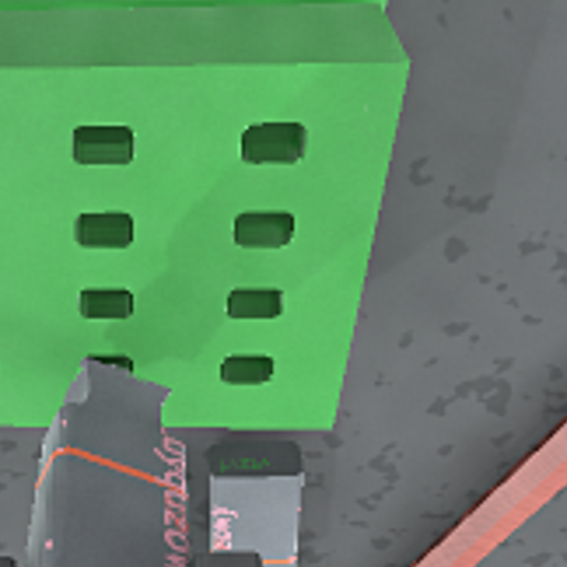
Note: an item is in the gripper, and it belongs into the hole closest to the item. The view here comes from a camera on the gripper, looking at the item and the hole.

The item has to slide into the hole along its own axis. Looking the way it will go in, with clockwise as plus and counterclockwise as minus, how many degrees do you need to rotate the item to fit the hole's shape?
-23°

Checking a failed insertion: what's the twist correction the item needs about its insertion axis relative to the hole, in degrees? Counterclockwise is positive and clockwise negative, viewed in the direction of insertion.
23°

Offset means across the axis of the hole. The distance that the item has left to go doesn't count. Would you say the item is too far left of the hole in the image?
No

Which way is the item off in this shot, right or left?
It's off to the right.

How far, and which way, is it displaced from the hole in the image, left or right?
2.0 mm right

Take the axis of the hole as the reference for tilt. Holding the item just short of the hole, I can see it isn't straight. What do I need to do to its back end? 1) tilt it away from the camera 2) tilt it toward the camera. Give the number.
1

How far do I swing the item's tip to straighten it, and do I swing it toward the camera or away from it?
7°, toward the camera
